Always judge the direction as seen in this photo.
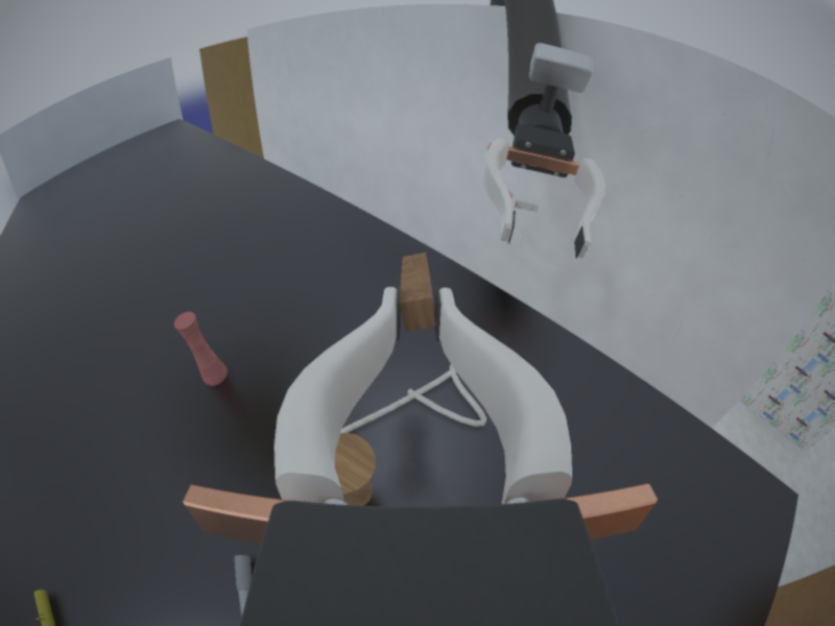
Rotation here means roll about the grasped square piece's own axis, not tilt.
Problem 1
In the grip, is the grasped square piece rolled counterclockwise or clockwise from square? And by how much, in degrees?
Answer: counterclockwise, 12.0°

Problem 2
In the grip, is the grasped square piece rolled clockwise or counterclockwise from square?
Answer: counterclockwise

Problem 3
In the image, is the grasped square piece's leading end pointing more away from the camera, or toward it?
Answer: away
